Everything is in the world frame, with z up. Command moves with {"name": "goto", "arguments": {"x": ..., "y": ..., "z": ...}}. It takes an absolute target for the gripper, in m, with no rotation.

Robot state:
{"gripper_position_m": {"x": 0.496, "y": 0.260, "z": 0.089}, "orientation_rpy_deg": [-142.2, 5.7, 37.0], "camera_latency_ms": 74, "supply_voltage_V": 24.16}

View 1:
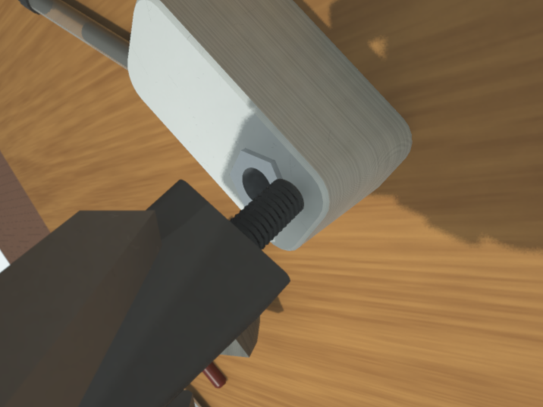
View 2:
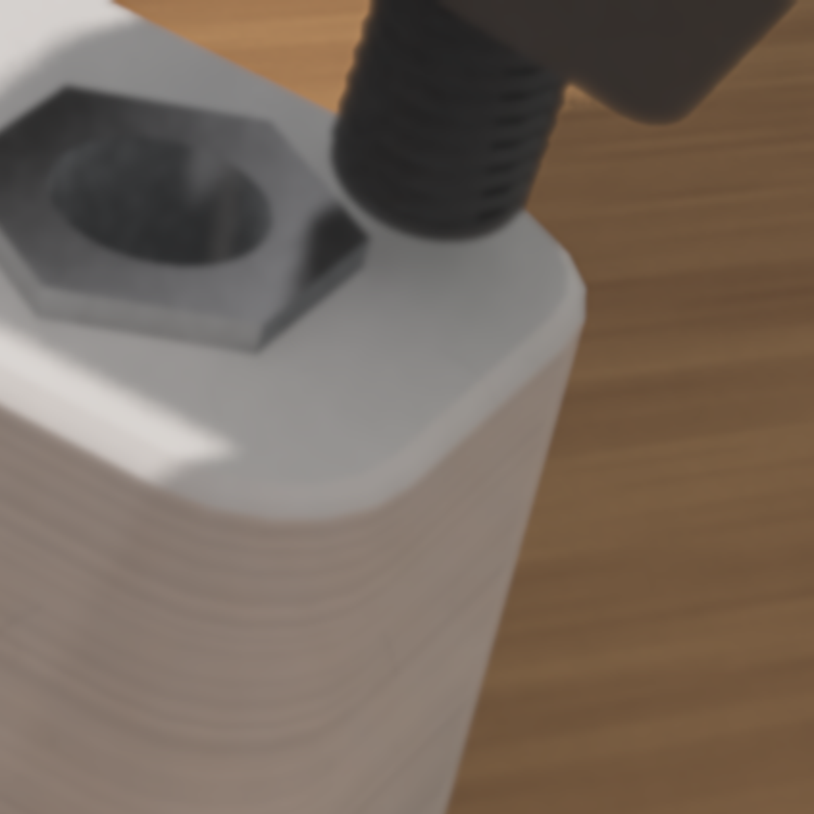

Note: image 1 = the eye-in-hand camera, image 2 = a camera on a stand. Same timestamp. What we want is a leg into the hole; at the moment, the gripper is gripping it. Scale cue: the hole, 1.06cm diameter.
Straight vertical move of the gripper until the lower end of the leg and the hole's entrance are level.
{"name": "goto", "arguments": {"x": 0.496, "y": 0.260, "z": 0.087}}
